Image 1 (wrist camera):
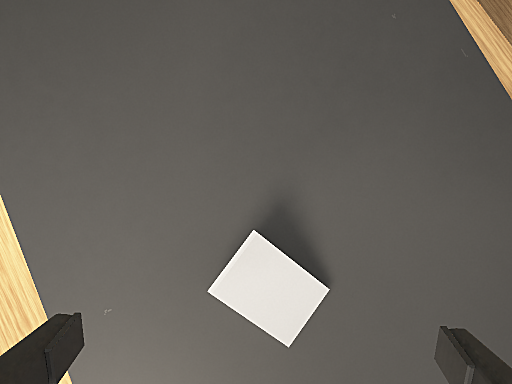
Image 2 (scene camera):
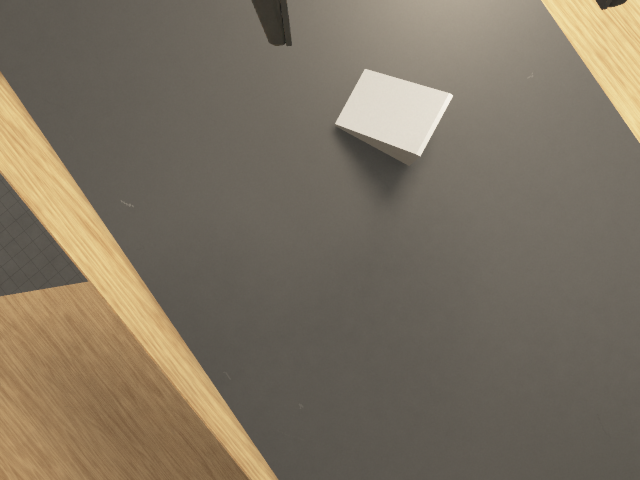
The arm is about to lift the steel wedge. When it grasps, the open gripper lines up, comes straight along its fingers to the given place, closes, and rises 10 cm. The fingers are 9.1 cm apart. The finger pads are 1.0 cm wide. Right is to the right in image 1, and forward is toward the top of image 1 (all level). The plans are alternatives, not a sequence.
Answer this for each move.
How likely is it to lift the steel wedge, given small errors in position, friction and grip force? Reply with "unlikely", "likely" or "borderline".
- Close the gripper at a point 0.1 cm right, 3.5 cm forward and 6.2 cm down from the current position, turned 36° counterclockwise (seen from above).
borderline
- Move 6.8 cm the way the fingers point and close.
unlikely
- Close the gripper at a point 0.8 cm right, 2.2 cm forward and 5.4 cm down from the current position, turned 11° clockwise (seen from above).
unlikely
